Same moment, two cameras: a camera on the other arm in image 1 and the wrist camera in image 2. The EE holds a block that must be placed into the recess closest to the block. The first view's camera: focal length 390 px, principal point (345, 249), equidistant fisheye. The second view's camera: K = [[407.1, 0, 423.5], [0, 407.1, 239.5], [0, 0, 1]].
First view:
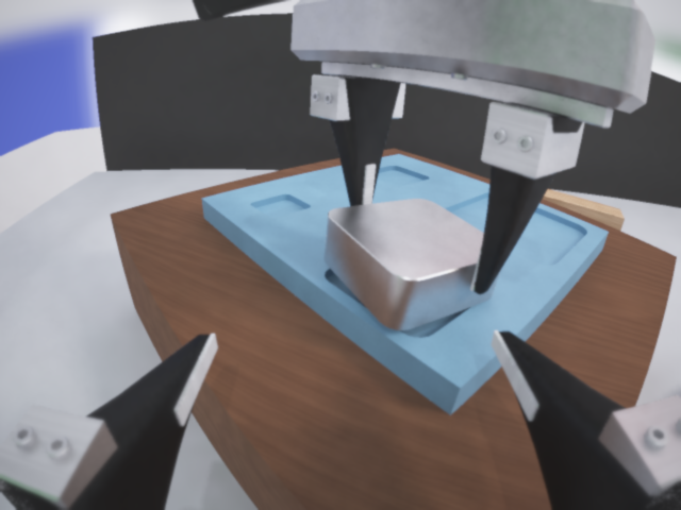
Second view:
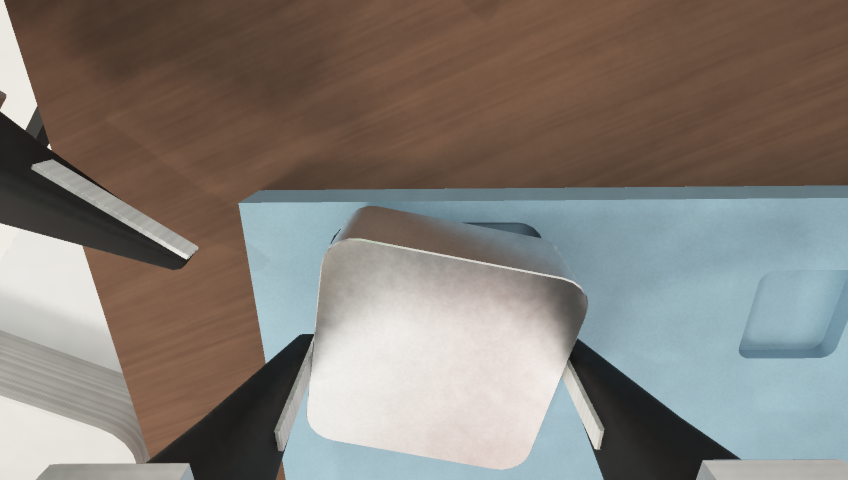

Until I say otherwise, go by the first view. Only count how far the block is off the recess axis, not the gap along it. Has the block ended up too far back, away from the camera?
No

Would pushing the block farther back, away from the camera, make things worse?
No

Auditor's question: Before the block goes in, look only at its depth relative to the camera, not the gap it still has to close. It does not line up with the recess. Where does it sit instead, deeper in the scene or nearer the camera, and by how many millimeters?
Nearer the camera, 2.1 mm

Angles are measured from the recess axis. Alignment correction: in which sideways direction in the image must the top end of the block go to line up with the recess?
Left

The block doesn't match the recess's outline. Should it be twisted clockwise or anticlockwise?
anticlockwise

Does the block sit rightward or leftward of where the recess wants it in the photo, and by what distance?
Leftward, 1.7 mm

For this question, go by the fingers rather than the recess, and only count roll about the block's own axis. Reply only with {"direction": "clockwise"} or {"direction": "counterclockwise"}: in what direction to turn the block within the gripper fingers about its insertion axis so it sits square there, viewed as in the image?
{"direction": "counterclockwise"}

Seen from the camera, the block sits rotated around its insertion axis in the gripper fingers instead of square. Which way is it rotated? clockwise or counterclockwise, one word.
clockwise

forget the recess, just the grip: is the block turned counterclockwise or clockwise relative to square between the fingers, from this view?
clockwise
